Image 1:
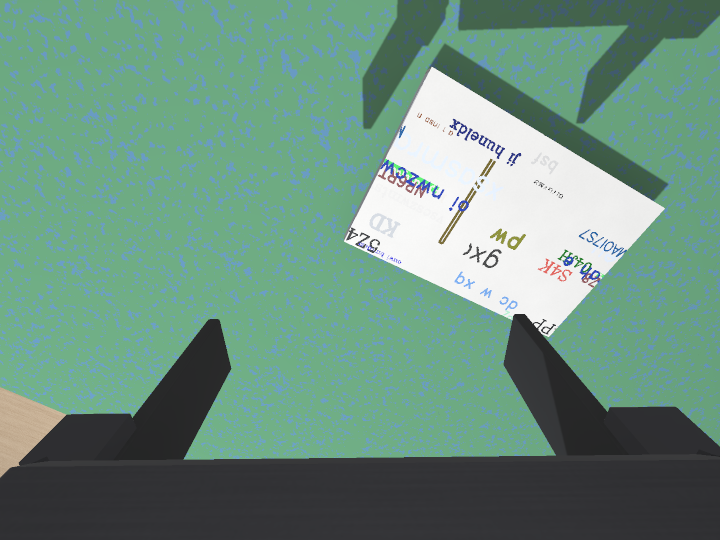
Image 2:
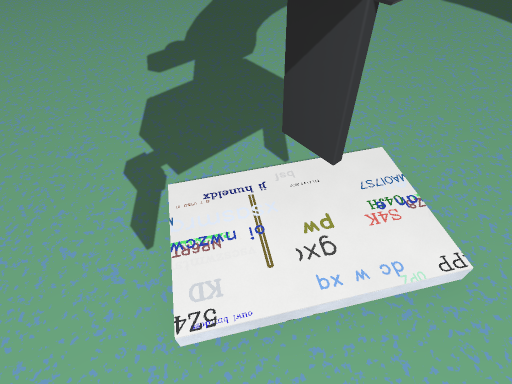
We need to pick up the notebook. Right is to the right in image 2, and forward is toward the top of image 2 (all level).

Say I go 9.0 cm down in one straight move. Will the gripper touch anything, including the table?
Yes
